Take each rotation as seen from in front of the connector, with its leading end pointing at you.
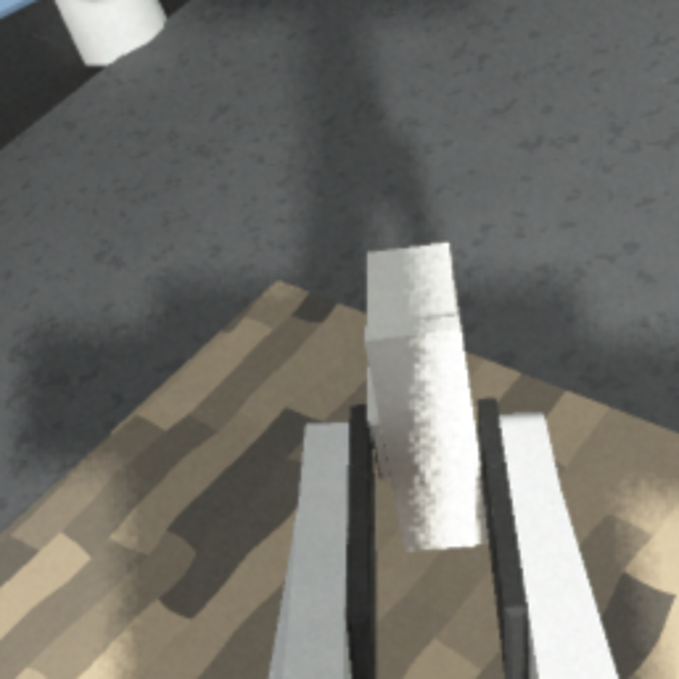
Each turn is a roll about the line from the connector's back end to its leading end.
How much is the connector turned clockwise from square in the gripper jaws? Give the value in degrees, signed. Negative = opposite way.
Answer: 4
